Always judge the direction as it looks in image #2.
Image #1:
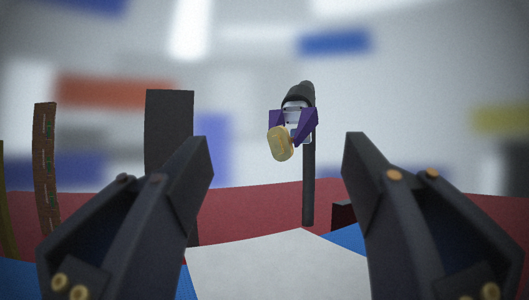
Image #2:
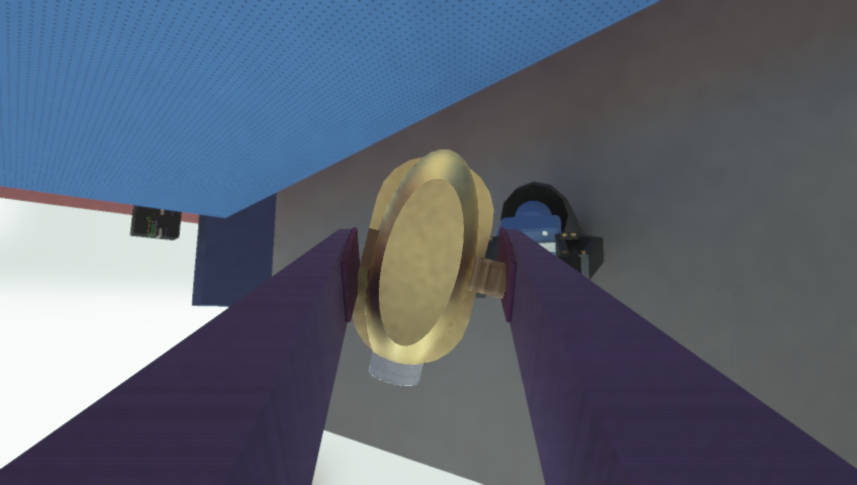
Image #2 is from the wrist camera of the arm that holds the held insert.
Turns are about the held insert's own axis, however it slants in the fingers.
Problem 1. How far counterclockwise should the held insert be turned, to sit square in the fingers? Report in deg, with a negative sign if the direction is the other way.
14
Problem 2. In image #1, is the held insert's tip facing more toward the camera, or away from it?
toward
